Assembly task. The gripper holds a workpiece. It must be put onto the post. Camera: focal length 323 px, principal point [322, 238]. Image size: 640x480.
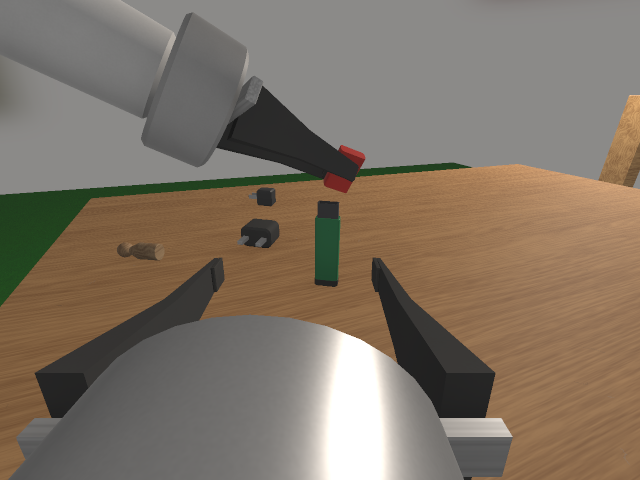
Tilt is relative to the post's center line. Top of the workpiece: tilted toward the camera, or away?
Toward
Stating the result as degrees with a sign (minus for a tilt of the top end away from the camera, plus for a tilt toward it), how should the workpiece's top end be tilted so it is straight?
-15.0°
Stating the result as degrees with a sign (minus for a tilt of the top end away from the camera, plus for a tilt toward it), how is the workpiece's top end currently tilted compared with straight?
+15.0°
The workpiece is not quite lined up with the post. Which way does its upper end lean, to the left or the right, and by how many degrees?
To the right, 23.0°
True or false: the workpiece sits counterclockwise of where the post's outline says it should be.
True.
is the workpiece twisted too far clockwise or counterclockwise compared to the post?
counterclockwise
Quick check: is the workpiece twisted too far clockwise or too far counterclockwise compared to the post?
counterclockwise
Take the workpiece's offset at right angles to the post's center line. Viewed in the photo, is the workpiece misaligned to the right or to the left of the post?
Right
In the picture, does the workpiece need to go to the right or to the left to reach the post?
It needs to go to the left.
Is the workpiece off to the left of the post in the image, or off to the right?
It's off to the right.
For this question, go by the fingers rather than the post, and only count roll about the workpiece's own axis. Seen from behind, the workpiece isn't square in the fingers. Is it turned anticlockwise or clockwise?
clockwise
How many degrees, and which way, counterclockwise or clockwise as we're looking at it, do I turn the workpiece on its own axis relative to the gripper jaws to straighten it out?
16.9 degrees counterclockwise
